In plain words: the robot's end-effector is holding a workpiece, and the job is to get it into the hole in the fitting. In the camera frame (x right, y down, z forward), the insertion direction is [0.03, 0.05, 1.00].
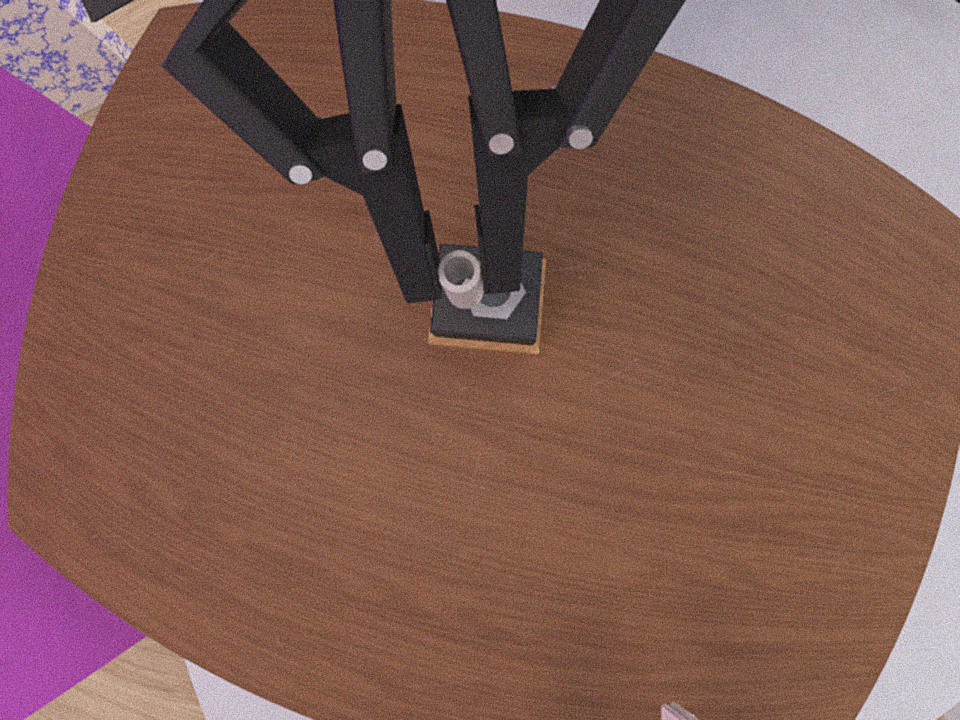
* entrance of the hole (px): (493, 289)
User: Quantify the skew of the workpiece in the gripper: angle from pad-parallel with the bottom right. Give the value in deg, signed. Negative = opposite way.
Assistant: 0
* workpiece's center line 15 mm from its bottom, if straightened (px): (461, 280)
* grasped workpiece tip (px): (465, 290)
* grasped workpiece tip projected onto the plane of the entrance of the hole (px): (468, 302)
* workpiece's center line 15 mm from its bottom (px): (461, 280)
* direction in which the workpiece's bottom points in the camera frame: [0.03, 0.05, 1.00]
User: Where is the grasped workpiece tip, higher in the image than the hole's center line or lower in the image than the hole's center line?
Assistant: lower
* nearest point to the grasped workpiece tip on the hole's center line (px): (493, 275)
